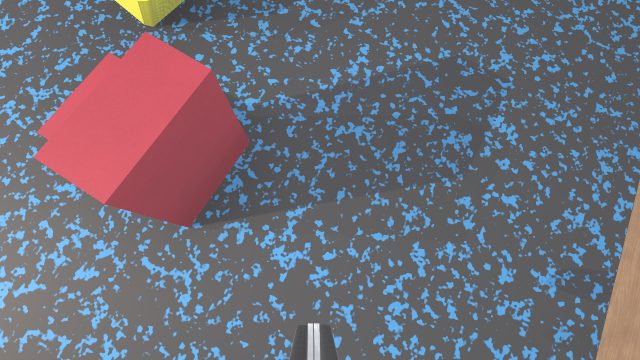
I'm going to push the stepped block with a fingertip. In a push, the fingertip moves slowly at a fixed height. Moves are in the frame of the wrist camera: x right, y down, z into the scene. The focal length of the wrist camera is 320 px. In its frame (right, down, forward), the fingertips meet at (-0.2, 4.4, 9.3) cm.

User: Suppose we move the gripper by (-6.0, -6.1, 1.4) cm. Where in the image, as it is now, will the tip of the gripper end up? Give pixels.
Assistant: (135, 128)

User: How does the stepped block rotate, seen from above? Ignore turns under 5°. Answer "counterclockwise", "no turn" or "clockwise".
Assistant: no turn
